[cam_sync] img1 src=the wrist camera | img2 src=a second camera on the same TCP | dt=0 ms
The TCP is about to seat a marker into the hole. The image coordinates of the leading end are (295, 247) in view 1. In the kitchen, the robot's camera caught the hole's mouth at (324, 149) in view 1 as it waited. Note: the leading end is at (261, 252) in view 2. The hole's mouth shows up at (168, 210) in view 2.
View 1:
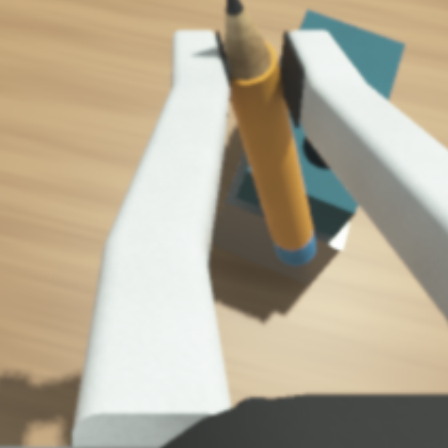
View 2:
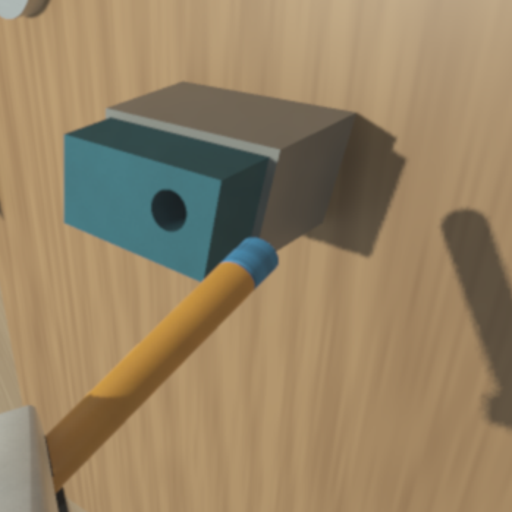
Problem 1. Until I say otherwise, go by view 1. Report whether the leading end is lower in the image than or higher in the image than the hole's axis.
Lower
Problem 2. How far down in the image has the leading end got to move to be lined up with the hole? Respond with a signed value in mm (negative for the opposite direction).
-34.1
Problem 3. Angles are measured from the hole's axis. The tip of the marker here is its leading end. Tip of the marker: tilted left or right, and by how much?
Right by 17°
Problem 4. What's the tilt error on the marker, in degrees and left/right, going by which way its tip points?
17° right
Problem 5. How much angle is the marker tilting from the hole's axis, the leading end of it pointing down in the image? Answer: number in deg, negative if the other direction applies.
7
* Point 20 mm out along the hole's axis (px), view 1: (340, 123)
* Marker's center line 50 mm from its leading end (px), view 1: (275, 168)
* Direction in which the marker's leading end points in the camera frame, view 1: [0.27, 0.58, 0.76]
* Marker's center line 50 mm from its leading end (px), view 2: (147, 366)
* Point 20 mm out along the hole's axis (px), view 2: (127, 231)
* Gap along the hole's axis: 5.2 mm
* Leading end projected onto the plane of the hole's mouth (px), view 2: (271, 246)
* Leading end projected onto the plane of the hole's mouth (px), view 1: (292, 252)
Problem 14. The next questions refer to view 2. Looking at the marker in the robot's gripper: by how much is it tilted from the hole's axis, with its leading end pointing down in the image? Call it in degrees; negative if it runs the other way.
-13
